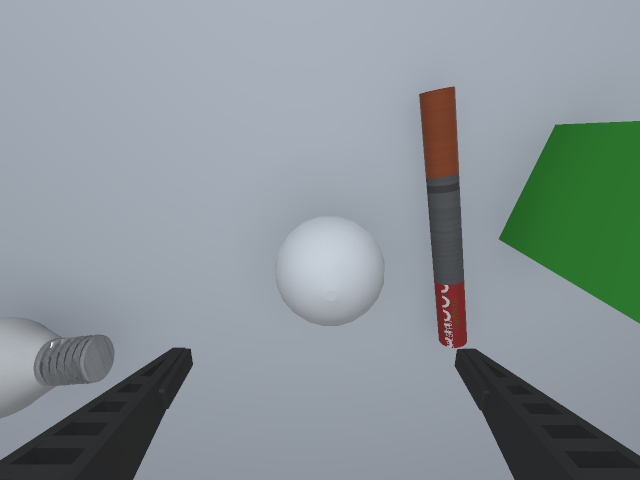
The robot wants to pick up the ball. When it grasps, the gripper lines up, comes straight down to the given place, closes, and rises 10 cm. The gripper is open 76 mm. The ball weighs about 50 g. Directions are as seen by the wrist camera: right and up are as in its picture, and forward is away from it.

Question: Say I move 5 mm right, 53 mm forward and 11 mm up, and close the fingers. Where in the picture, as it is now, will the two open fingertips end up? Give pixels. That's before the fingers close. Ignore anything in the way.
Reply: [250, 290] and [418, 290]

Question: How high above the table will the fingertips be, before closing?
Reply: 45 mm

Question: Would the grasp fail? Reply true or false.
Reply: true
